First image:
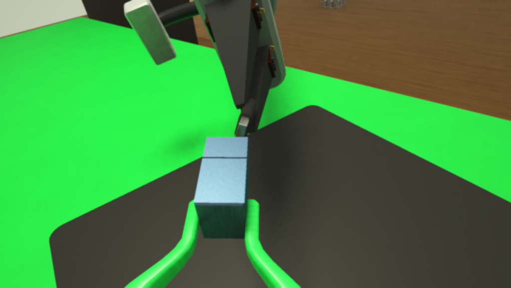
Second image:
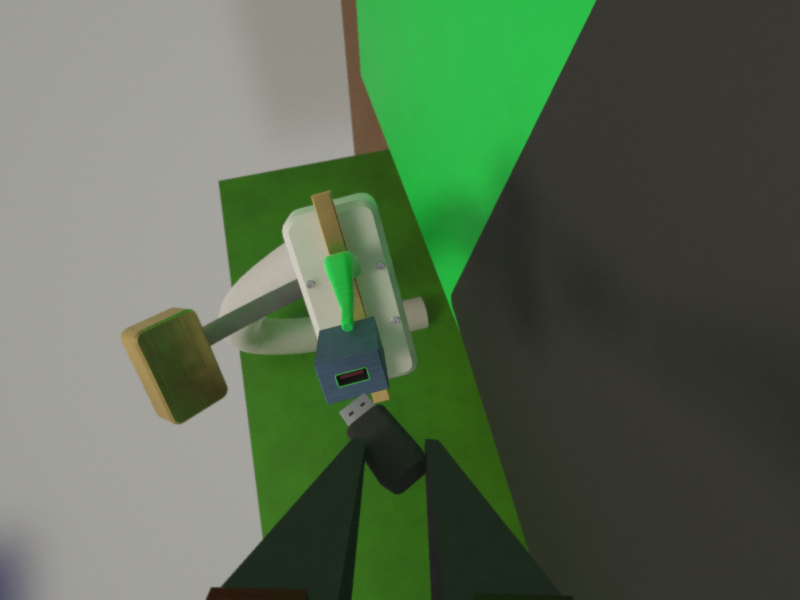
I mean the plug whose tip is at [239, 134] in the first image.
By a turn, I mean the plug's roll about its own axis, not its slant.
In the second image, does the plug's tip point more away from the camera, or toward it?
Away
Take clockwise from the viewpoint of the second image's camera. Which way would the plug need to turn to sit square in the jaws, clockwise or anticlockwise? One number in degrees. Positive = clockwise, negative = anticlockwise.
+32
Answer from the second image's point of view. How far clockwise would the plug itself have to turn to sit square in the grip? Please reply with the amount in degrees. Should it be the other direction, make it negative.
+32
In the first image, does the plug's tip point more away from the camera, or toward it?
Toward
